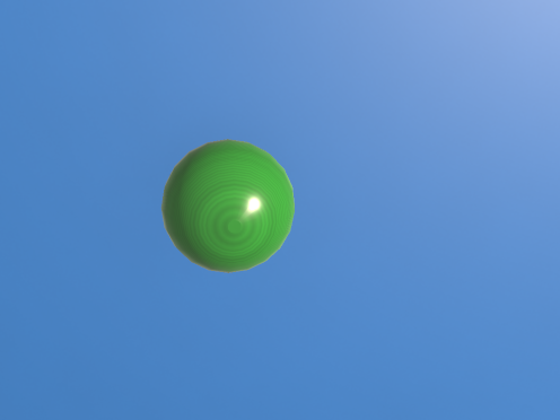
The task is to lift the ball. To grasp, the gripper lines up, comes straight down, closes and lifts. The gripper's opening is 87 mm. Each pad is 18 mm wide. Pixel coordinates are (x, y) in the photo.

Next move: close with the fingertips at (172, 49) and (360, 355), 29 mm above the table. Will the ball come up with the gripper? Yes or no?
No
